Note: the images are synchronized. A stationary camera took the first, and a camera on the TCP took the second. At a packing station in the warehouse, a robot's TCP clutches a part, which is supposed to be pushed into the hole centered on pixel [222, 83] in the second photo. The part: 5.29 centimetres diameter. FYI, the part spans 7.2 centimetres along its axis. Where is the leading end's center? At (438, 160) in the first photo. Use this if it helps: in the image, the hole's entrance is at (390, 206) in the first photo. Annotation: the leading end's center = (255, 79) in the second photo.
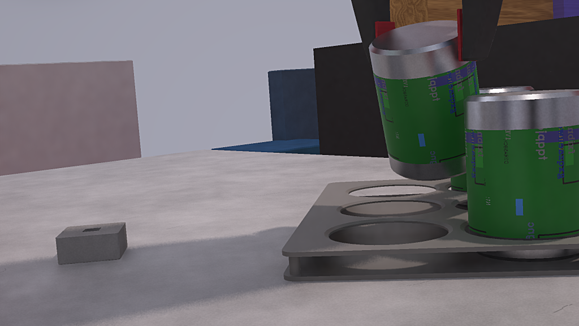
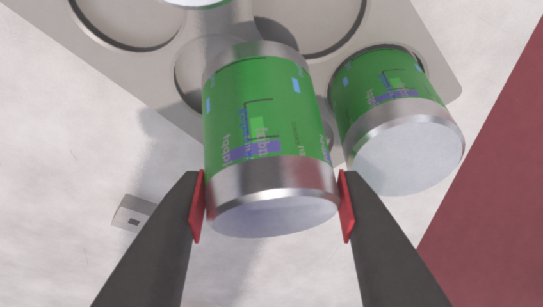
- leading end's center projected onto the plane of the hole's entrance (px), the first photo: (440, 205)
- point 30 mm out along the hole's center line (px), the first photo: (387, 153)
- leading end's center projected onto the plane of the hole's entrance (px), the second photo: (257, 55)
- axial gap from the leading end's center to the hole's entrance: 25 mm
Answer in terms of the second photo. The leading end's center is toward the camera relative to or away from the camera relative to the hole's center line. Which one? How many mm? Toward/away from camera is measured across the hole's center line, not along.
toward, 22 mm
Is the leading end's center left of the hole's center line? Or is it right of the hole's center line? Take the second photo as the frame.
right
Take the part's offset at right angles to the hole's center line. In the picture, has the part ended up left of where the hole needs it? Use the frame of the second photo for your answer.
No
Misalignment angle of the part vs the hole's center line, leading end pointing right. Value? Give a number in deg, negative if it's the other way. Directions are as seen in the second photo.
-10
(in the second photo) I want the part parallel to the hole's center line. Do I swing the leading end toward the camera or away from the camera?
away
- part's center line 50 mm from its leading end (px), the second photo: (268, 169)
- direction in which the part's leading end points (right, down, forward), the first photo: [0.22, 0.90, 0.39]
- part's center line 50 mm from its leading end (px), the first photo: (425, 75)
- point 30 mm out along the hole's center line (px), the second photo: (216, 114)
